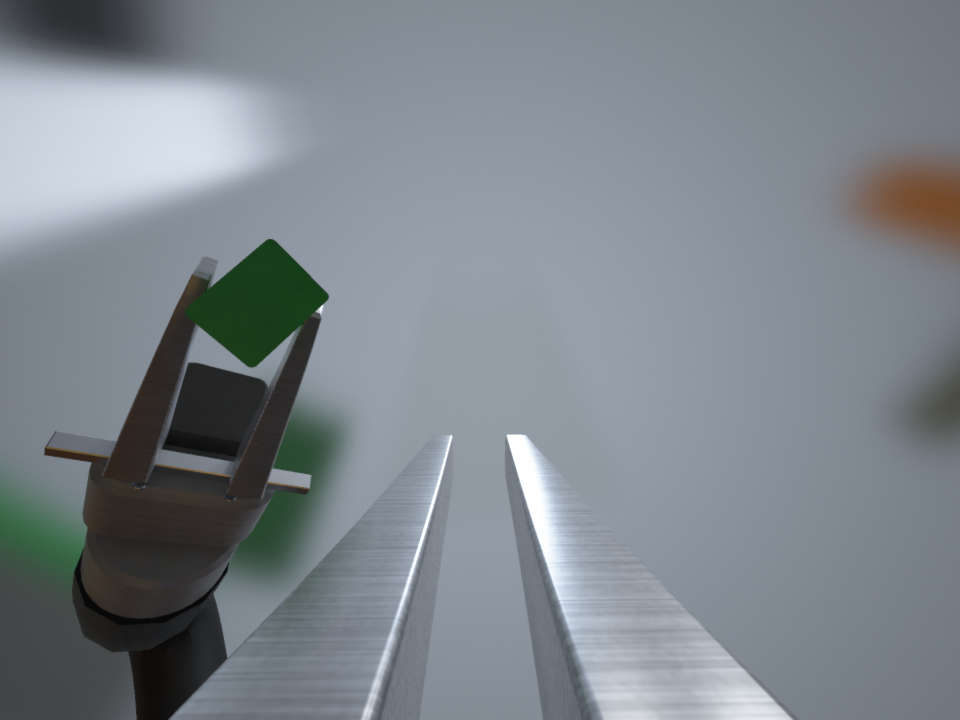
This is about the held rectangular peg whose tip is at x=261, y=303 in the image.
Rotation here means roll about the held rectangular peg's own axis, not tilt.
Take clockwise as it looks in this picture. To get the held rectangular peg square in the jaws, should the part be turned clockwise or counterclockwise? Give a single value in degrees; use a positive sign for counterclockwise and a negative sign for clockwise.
+25.9
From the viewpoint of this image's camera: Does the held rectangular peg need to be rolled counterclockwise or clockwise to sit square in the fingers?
counterclockwise
